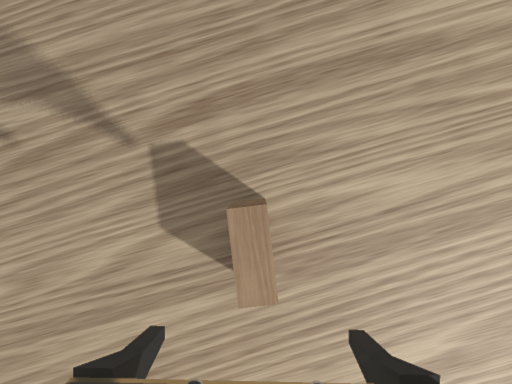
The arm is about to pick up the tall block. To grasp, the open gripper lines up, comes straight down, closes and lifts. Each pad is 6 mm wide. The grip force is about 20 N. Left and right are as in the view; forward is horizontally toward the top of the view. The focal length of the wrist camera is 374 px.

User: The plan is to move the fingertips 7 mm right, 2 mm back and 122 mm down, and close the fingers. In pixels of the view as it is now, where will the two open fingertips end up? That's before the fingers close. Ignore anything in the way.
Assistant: (213, 270) and (320, 272)

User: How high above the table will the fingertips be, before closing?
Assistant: 47 mm

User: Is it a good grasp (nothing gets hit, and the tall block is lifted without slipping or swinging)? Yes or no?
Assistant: Yes

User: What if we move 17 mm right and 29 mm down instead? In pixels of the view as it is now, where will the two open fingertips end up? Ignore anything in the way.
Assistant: (209, 309) and (366, 312)
